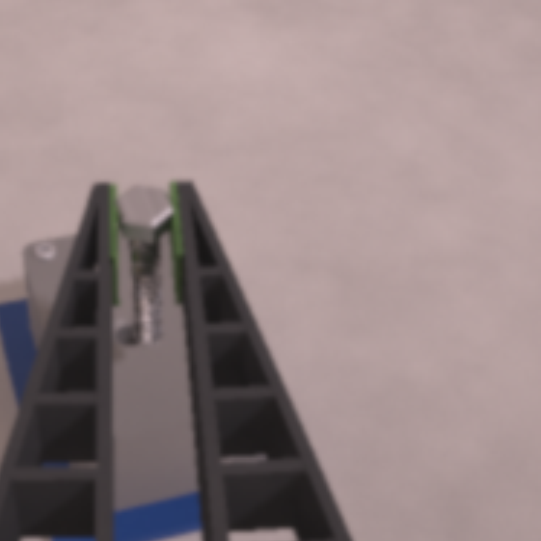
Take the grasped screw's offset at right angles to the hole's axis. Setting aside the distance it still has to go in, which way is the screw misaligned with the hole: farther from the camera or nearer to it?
Nearer
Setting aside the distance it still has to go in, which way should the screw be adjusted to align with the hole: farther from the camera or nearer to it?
Farther
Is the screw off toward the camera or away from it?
toward
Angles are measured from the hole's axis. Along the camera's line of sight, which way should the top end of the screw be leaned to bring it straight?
Away from the camera
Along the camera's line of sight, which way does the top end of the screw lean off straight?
Toward the camera
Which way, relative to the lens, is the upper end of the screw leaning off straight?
Toward the lens
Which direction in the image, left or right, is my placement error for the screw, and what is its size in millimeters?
Right, 4 mm
